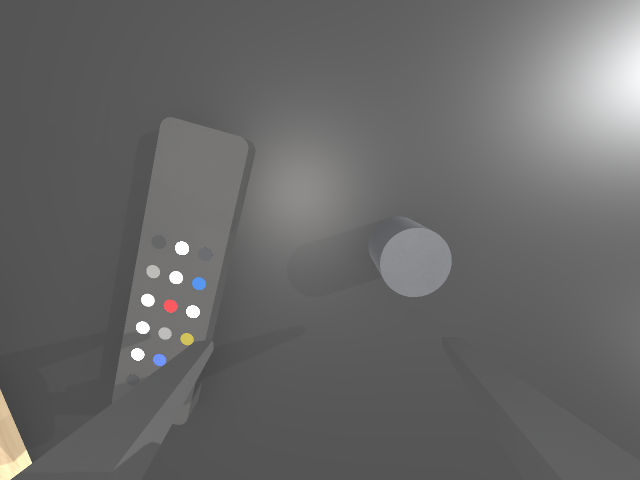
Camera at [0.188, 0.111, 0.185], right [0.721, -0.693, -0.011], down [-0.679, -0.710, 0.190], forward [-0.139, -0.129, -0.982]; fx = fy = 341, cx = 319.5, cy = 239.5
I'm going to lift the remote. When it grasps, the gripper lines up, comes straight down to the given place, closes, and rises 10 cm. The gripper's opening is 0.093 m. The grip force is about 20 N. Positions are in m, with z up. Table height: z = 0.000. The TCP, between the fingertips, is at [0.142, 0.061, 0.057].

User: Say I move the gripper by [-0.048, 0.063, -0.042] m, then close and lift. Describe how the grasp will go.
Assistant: It's held firmly, and lifts cleanly.
